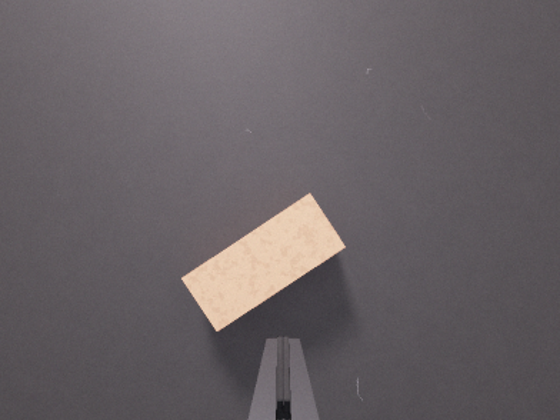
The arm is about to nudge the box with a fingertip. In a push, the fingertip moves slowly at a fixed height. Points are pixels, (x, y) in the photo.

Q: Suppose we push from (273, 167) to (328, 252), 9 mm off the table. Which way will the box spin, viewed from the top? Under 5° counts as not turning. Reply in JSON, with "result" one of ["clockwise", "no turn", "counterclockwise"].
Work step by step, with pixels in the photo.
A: In the photo, it goes mostly down.
The center of mass is at (264, 261).
The push's line passes right of the center of mass.
Pushing down, right of the center of mass, turns it clockwise.
Answer: {"result": "clockwise"}
